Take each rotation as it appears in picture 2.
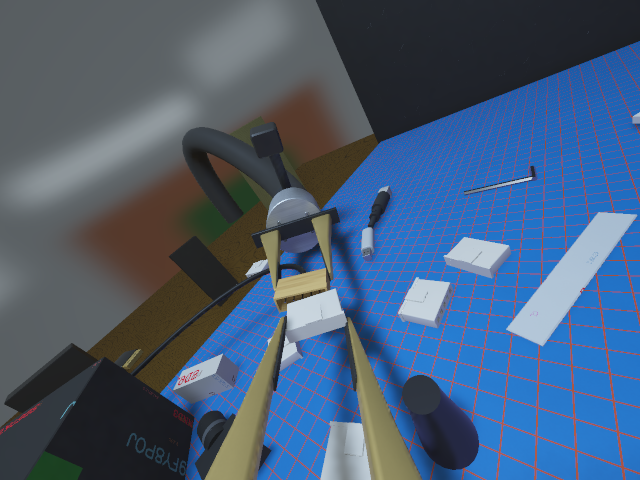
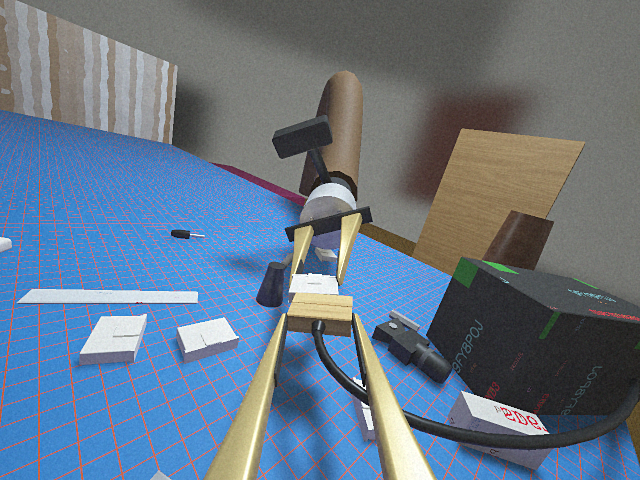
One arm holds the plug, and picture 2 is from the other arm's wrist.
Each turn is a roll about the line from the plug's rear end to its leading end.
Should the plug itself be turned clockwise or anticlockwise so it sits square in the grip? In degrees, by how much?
anticlockwise, 19°
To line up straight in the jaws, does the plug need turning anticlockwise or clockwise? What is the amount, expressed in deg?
anticlockwise, 19°
